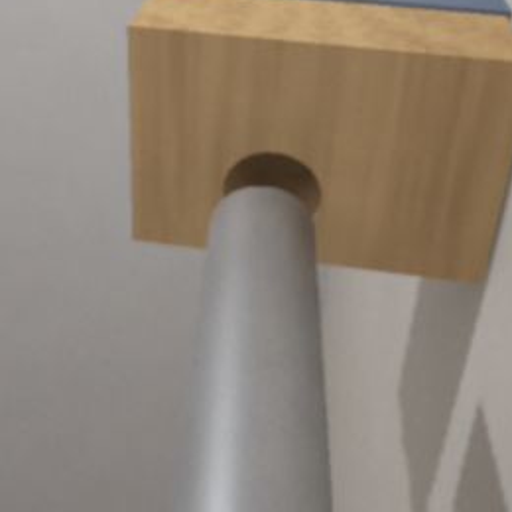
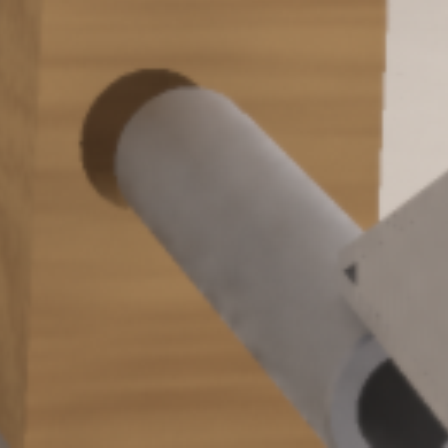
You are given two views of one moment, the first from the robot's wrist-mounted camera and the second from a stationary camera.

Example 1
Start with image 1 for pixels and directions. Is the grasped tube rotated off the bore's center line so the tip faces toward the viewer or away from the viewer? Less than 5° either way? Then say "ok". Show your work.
Tip at (261, 229)
50 mm back along its center line: (252, 462)
If it were straight, that would be at (227, 455)
The difference has a component of 2.7 px away from the viewer
At about 4.61 px/mm, that's 2.7 / 4.61 = 0.6 mm
Its rear end leans asin(0.6 / 50) = 1° that way, so its tip points toward the viewer
So: ok
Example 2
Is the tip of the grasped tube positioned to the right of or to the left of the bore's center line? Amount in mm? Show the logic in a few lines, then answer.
Tip at (261, 229), bore at (271, 194)
Gap along the axis ≈ 13.8 mm
Pushed straight in, it lands at (268, 190)
Its miss has a component of 4.4 px to the left
Scale that way ≈ 4.38 px/mm
Offset = 4.4 / 4.38 = 1.0 mm
So: 1.0 mm left
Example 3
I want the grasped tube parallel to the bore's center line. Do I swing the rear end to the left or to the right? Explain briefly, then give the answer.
Tip at (261, 229)
50 mm back along its center line: (252, 462)
If it were straight, that would be at (227, 455)
The difference has a component of 26.4 px to the right
At about 7.0 px/mm, that's 26.4 / 7.0 = 3.8 mm
Its rear end leans asin(3.8 / 50) = 4° that way, so its tip points to the left
So: Left
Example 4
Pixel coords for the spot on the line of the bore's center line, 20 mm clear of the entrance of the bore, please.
(263, 253)
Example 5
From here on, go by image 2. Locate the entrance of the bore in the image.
(150, 140)
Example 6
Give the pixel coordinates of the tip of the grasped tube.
(185, 158)
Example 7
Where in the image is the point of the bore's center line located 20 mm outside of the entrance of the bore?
(193, 176)
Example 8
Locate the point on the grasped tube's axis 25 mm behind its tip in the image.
(240, 218)
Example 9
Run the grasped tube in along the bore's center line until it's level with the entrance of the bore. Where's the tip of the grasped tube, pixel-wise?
(156, 134)
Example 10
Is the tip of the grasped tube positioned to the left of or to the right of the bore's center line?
Right
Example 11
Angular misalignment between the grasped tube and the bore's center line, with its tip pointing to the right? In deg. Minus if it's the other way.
1
